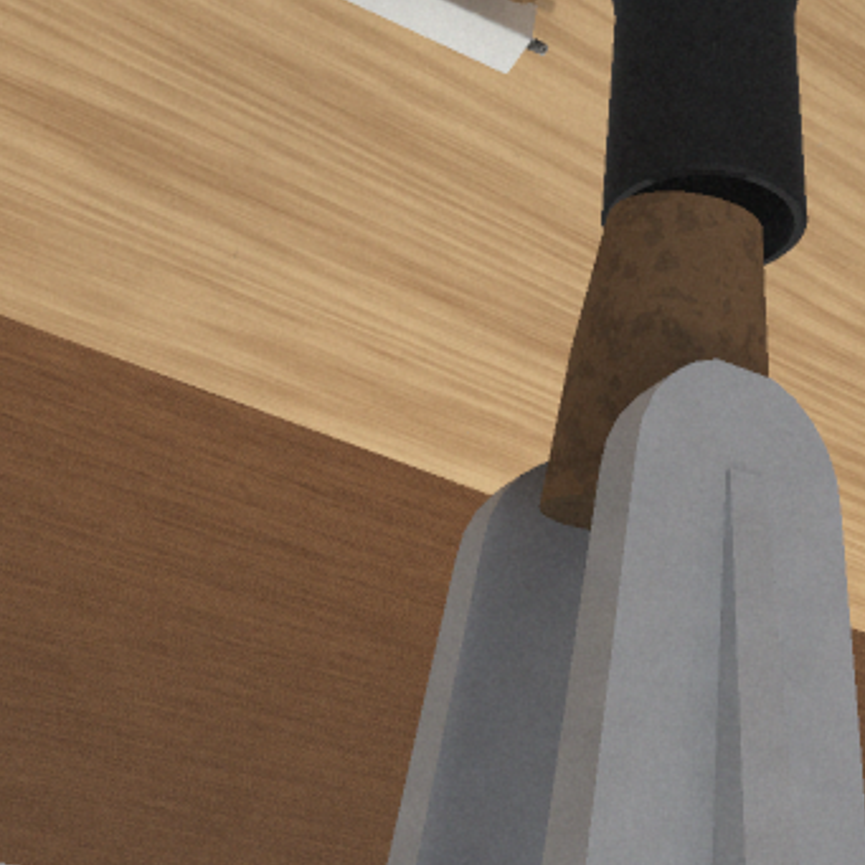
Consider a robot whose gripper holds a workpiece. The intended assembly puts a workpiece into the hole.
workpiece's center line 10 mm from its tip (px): (672, 335)
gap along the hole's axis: 5 mm
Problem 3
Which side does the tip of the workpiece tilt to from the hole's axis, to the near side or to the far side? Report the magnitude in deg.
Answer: 8 degrees to the near side
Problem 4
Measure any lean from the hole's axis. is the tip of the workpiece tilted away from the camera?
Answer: no
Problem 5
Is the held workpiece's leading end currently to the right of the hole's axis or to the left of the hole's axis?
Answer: left
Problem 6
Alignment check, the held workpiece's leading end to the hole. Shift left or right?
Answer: right
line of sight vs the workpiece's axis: 66 degrees
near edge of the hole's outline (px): (705, 174)
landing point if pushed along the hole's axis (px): (685, 179)
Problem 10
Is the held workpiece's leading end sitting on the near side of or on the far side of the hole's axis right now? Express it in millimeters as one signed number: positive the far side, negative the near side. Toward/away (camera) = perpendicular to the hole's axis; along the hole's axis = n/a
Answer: -8
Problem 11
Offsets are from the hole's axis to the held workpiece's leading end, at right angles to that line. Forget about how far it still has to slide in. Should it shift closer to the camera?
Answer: No
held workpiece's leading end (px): (685, 225)
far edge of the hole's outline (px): (703, 272)
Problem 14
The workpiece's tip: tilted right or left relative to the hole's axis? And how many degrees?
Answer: 5 degrees right
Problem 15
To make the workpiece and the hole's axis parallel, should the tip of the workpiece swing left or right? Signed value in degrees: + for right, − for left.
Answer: -5
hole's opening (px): (704, 226)
